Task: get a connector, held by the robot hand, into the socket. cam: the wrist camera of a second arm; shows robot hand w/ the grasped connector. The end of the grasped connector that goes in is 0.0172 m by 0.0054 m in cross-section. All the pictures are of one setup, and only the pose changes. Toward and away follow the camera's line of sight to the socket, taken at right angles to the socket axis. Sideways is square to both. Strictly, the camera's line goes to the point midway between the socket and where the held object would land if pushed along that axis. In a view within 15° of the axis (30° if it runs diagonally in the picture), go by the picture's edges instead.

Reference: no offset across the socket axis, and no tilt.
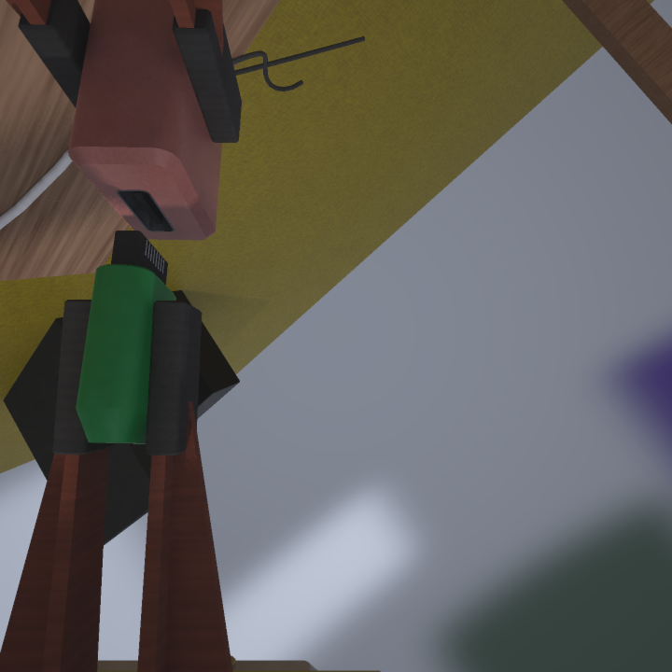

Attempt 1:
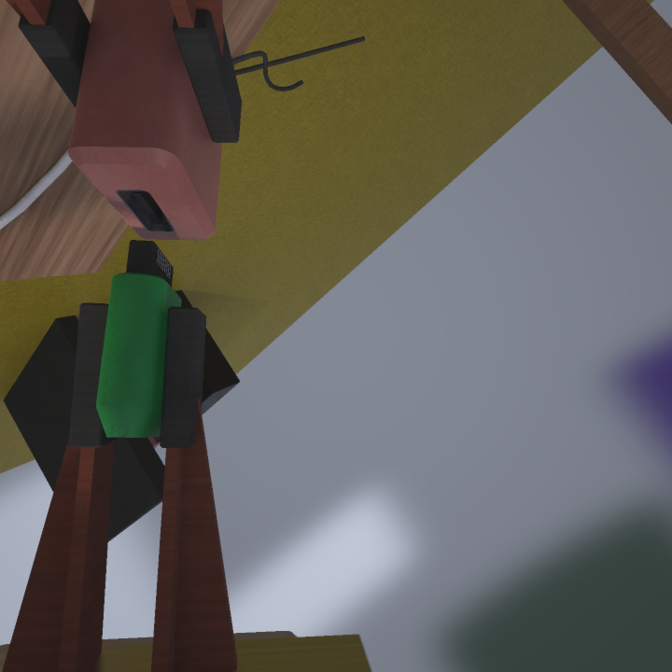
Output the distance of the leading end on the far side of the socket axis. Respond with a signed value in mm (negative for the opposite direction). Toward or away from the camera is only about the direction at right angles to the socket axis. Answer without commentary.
6.4
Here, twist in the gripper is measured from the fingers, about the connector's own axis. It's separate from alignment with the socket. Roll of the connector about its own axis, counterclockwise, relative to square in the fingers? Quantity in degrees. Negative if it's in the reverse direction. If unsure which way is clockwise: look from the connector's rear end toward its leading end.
3
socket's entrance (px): (148, 212)
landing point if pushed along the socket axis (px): (156, 226)

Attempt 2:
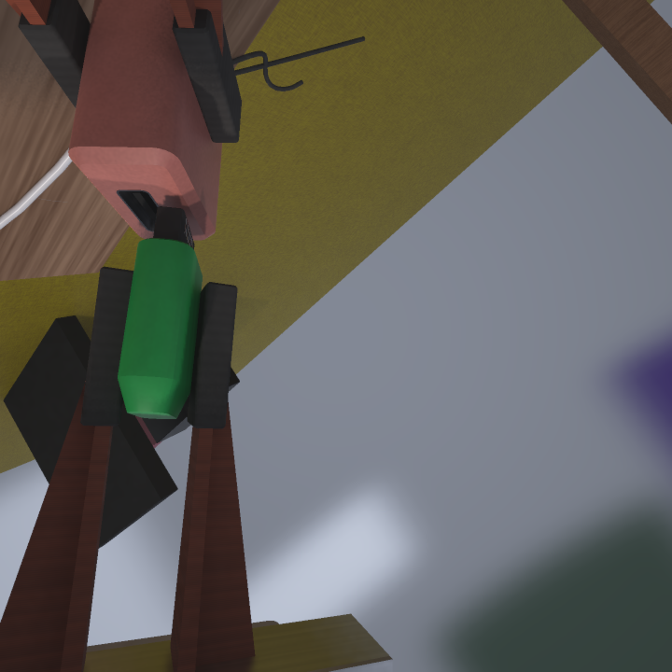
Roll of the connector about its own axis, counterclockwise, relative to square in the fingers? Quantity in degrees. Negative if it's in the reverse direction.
15
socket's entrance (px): (148, 212)
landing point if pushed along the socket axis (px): (178, 213)

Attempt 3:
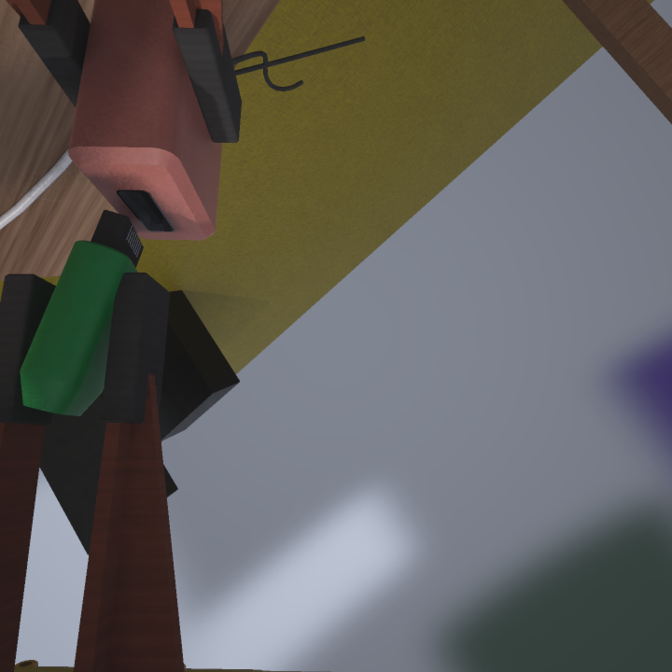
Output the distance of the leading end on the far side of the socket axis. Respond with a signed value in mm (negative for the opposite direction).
3.6
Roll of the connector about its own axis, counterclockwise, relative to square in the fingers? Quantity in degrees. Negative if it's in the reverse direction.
-14
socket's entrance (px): (148, 212)
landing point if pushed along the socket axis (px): (127, 215)

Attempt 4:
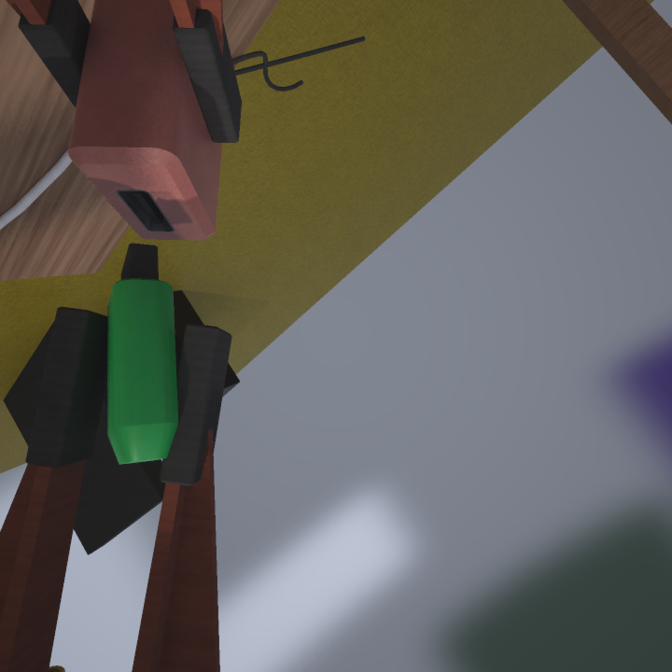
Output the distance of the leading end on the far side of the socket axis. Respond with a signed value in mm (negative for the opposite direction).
-1.5
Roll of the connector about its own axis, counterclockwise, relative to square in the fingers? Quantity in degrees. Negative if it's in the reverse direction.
-28
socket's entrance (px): (148, 212)
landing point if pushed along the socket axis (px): (144, 208)
